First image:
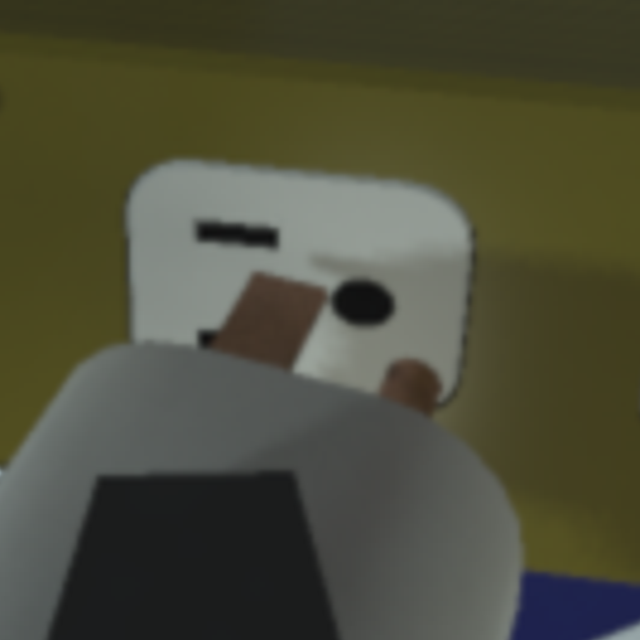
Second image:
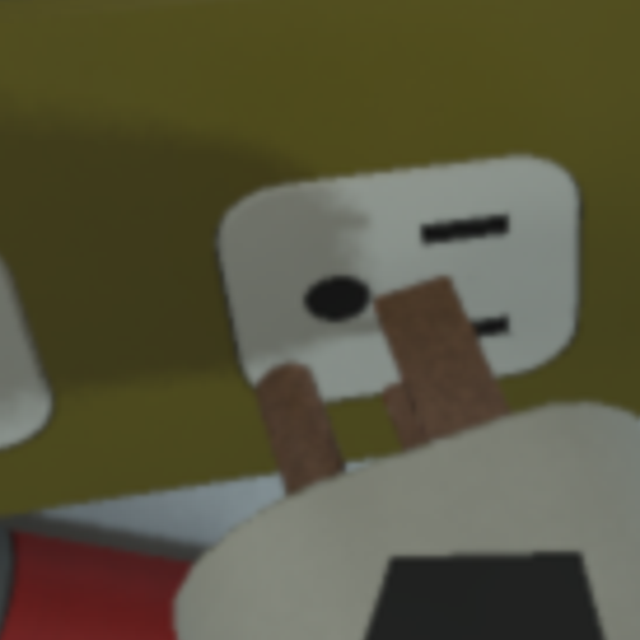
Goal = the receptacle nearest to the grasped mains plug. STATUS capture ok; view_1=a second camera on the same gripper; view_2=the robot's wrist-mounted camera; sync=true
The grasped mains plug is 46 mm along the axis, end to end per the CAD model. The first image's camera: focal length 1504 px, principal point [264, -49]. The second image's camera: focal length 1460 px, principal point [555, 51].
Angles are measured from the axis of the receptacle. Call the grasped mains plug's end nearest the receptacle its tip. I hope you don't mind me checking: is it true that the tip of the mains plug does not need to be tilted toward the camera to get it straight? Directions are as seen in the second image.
Yes

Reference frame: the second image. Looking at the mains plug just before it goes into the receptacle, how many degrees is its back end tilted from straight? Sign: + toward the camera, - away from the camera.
-6°

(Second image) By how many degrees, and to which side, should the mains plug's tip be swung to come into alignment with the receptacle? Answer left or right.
12 degrees, right

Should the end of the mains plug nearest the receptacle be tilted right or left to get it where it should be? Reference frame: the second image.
right

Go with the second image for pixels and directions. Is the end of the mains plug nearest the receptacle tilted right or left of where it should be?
left

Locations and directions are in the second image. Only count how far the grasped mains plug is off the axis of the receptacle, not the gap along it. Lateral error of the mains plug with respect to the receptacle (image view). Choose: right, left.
Left

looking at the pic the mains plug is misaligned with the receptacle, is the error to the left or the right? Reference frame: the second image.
to the left
